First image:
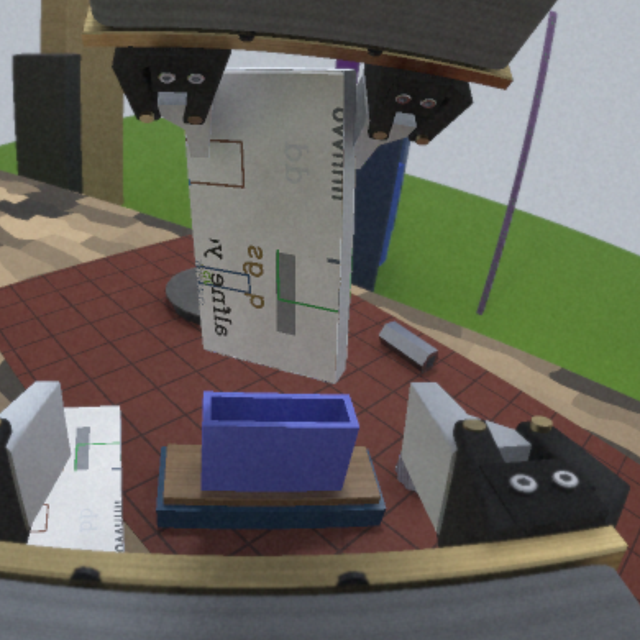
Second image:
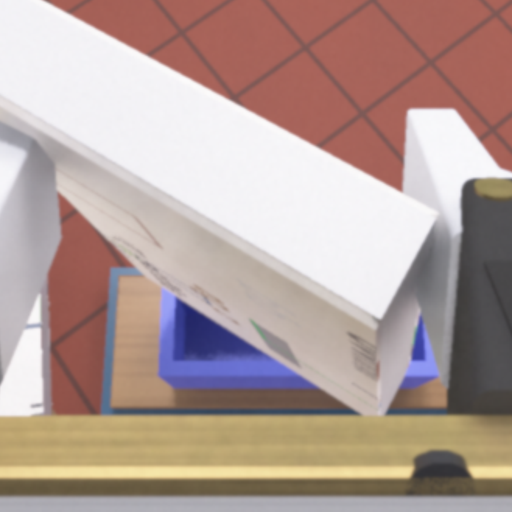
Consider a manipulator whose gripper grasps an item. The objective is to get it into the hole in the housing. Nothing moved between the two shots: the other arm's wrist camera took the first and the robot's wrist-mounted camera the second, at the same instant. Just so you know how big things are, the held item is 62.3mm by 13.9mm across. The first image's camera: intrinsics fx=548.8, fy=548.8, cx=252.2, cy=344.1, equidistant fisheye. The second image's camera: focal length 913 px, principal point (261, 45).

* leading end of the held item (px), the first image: (272, 359)
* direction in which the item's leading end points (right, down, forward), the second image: [0.12, 0.45, 0.89]
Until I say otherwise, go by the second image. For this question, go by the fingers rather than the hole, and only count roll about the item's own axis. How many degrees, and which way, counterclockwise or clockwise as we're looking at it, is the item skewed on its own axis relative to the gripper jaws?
32 degrees clockwise
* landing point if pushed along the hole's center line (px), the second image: (272, 337)
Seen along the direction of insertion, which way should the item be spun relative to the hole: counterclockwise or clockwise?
It should be spun counterclockwise.
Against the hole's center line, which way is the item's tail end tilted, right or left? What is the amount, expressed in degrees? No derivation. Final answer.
7° left
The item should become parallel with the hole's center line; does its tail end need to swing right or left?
right
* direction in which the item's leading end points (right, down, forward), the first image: [0.04, 0.85, 0.52]
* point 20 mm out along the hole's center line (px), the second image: (301, 316)
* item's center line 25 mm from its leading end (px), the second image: (260, 299)
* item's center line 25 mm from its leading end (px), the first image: (271, 308)
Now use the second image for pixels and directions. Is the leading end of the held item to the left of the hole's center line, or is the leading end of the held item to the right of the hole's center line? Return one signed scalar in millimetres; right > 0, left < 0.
-7.0
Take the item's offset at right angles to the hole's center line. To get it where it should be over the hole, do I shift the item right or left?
right
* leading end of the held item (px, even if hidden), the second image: (273, 321)
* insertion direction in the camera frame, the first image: [-0.08, 0.83, 0.55]
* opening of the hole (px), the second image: (298, 326)
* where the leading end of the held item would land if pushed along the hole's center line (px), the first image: (266, 413)
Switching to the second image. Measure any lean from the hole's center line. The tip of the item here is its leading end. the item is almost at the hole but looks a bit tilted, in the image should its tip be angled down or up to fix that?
its tip should be angled up.
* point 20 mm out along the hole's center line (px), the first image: (285, 375)
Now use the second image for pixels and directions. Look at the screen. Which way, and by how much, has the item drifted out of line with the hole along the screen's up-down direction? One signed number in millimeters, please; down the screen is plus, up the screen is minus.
+2.7 mm
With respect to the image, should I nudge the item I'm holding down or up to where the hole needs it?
up
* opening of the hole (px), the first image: (280, 409)
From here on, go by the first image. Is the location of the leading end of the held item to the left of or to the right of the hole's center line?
left
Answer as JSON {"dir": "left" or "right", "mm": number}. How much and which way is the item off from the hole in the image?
{"dir": "left", "mm": 6.4}
